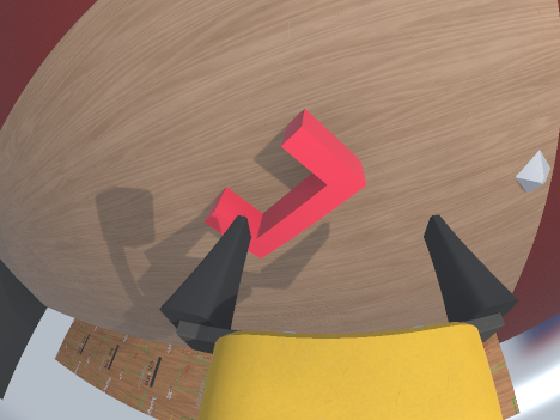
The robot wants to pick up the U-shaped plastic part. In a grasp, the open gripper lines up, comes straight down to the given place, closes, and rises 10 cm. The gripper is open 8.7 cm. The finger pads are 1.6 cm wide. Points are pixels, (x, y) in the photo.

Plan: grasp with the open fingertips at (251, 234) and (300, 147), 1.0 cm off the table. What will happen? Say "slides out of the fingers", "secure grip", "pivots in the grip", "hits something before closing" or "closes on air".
hits something before closing
